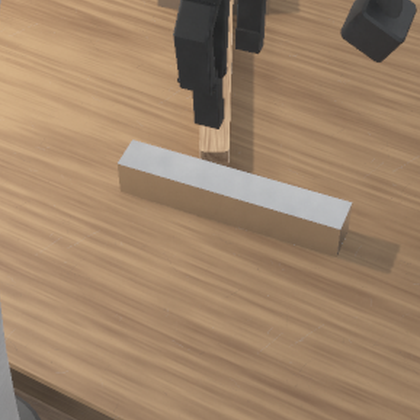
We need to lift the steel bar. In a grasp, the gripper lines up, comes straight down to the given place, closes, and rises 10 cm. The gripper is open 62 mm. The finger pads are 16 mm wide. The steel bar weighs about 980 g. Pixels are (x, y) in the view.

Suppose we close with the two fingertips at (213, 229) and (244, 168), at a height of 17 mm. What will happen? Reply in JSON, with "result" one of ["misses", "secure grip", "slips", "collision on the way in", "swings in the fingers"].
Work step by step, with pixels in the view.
Way in: clear.
The fingers overlap it by 13 mm from their tips.
Width at the pads: 25 mm
Once gripped, the pads press on it head-on.
Weight: about 980 g
Center of mass: (231, 196), 1 mm horizontally from the middle of where it's gripped
The pads can hold that.
Answer: {"result": "secure grip"}
